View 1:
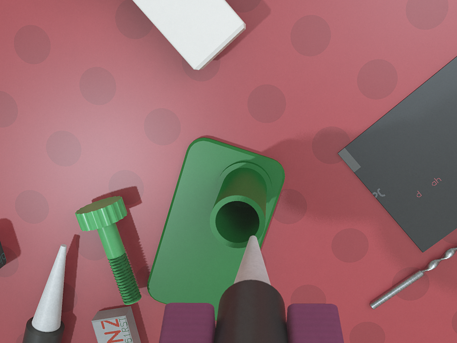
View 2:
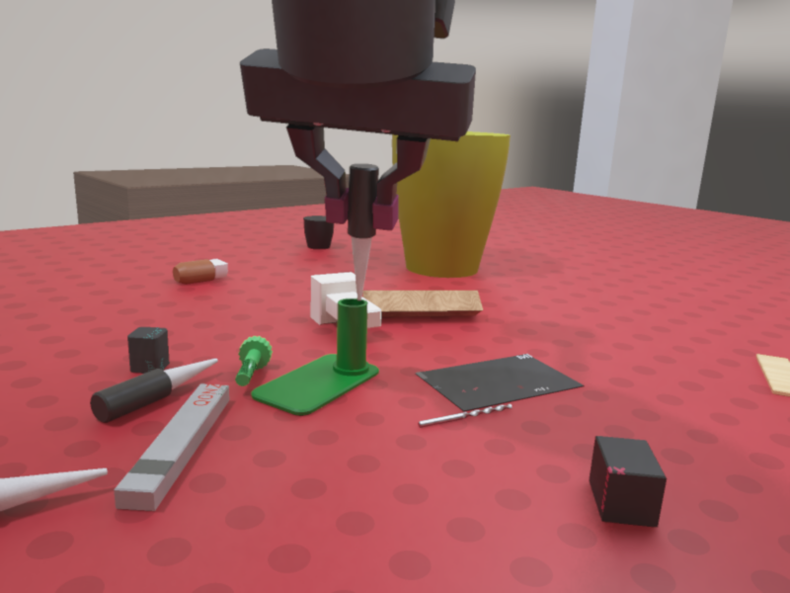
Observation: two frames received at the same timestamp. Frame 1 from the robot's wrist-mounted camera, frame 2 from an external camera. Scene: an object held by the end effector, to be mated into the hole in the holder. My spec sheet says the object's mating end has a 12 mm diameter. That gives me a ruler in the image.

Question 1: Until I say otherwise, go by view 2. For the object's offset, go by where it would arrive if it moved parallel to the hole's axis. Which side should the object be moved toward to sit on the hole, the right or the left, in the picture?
left
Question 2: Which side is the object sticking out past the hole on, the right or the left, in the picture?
right
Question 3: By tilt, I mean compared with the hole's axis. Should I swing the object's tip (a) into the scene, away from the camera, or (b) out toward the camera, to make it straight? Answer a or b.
b
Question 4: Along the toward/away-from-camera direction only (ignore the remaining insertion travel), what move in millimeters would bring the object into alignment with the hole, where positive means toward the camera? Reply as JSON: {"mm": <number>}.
{"mm": -5.6}
